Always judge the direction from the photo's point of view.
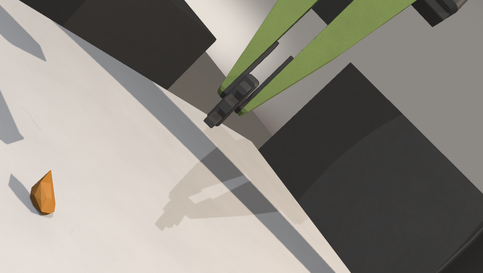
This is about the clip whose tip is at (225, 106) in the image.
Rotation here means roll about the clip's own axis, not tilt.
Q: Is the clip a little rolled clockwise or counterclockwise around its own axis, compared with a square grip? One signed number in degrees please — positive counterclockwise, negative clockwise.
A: 2
